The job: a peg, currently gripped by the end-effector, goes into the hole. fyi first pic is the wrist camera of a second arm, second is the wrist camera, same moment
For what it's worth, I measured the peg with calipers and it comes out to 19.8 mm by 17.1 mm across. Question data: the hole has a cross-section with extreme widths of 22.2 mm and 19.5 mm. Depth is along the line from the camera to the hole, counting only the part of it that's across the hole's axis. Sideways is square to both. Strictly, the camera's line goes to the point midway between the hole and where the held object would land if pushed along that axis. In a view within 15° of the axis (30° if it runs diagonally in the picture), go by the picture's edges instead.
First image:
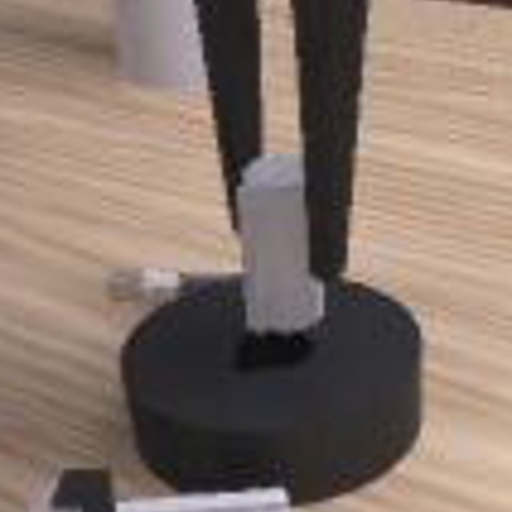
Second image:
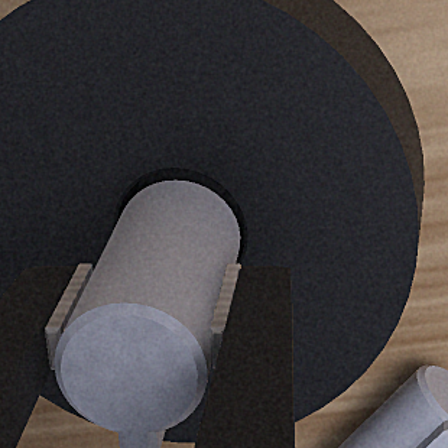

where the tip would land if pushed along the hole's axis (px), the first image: (291, 345)
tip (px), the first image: (288, 314)
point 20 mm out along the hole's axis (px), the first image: (267, 275)

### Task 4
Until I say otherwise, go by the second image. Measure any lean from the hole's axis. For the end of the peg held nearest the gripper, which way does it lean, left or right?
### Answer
right

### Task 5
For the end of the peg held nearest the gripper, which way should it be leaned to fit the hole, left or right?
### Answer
left
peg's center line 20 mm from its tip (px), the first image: (284, 243)
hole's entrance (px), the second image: (180, 232)
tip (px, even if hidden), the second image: (180, 234)
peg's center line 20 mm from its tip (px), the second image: (157, 298)
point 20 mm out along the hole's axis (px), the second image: (145, 288)
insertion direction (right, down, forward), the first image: [0.05, 0.79, 0.61]
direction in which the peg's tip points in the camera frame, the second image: [0.00, -0.43, 0.90]
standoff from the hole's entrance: 8.7 mm

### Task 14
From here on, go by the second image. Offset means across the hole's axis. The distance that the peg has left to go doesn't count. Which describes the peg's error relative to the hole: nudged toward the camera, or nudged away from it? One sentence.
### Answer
It's nudged toward the camera.
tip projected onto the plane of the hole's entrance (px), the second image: (194, 211)
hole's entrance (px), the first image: (274, 347)
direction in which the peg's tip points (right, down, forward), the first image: [0.01, 0.74, 0.67]

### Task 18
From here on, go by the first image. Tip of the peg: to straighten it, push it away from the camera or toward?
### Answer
Toward

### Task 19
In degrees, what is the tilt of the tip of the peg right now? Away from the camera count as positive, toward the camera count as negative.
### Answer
+5°
